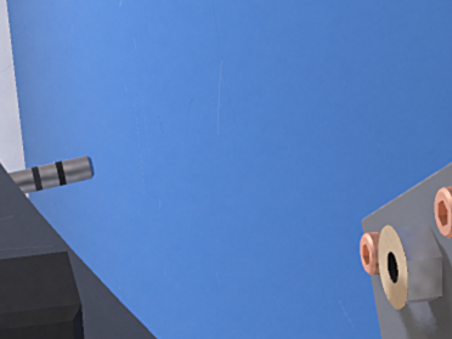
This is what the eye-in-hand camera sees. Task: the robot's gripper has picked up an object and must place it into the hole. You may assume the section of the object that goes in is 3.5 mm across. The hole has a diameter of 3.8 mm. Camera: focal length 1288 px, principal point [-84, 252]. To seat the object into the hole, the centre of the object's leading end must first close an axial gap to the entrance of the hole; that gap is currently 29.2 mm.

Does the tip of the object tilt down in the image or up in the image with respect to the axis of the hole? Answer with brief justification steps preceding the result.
Tip at [92, 166]
10 mm back along its center line: [24, 181]
If it were straight, that would be at [23, 174]
The difference has a component of 6.6 px down in the image
At about 6.91 px/mm, that's 6.6 / 6.91 = 1.0 mm
Its rear end leans asin(1.0 / 10) = 6° that way, so its tip points up in the image
So: up
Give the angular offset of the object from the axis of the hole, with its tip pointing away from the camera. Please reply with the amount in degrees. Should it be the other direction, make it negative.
-3
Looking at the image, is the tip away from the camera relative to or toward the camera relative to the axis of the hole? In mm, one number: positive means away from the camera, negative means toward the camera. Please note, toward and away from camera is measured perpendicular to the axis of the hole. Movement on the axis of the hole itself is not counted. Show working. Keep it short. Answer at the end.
Tip at [92, 166], hole at [393, 267]
Gap along the axis ≈ 29.2 mm
Pushed straight in, it lands at [295, 140]
Its miss has a component of 79.9 px away from the camera
Scale that way ≈ 2.23 px/mm
Offset = 79.9 / 2.23 = 35.8 mm
So: 35.8
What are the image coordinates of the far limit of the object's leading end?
[92, 166]
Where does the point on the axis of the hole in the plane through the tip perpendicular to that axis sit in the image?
[140, 298]
